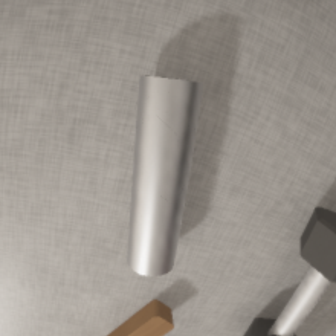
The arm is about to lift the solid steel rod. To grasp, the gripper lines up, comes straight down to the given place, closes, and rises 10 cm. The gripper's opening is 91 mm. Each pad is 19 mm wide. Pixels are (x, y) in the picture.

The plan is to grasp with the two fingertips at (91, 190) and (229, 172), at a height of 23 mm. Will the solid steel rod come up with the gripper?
No.
